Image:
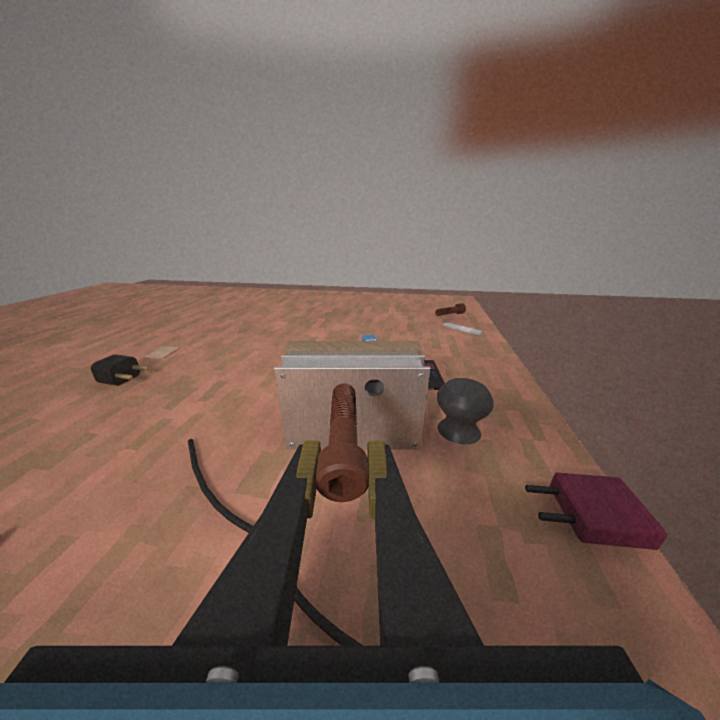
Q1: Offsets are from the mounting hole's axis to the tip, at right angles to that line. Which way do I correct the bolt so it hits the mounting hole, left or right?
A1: right

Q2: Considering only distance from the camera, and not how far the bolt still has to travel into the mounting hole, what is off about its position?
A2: It is too close to the camera

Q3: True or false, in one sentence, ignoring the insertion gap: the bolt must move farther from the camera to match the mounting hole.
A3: True, it must move farther from the camera.

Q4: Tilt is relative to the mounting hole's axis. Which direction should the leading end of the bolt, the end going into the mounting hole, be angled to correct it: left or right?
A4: right
